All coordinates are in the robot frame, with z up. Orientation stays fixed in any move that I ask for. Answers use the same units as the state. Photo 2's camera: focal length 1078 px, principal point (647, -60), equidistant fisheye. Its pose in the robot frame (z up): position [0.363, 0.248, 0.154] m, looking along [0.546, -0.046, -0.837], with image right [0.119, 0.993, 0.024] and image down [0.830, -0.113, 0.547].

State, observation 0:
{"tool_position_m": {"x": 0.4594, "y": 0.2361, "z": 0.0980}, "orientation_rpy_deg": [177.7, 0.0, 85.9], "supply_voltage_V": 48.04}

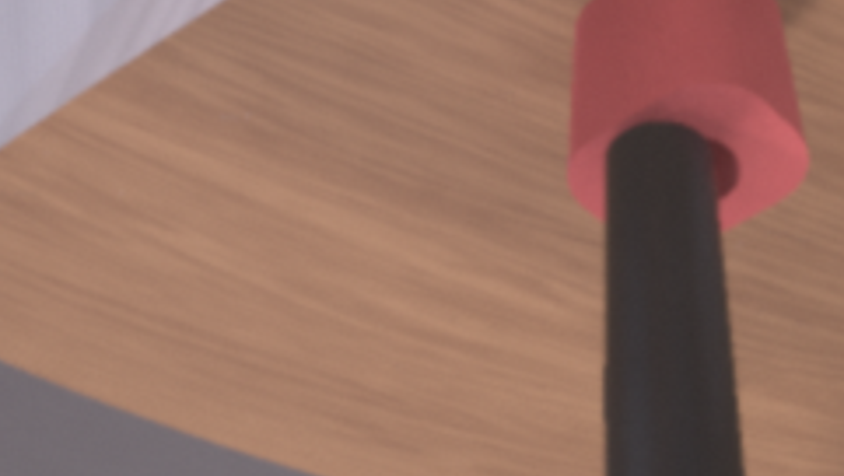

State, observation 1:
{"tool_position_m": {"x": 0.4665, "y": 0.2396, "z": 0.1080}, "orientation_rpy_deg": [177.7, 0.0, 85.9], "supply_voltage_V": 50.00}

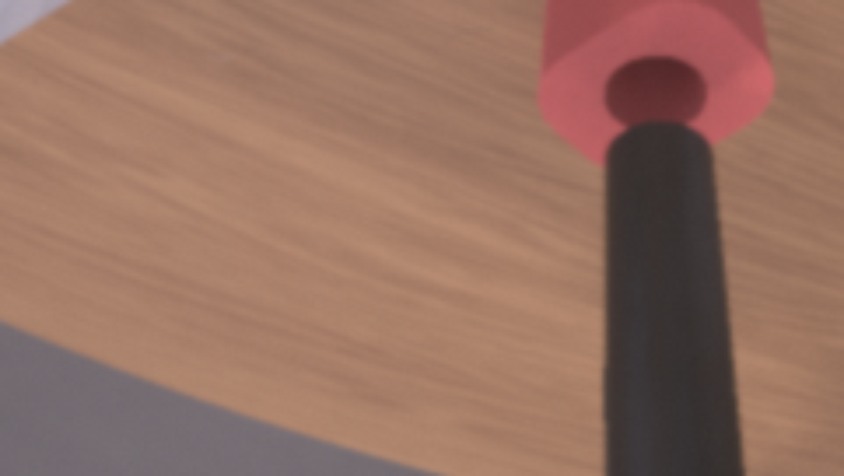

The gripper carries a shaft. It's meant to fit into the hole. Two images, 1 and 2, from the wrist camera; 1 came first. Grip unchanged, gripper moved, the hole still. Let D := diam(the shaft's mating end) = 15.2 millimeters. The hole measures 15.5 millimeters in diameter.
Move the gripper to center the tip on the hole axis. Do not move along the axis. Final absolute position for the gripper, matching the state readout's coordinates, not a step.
{"x": 0.4664, "y": 0.2395, "z": 0.1080}

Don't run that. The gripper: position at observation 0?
{"x": 0.4594, "y": 0.2361, "z": 0.0980}

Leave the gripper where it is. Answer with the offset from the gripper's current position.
{"x": 0.0000, "y": 0.0000, "z": 0.0000}
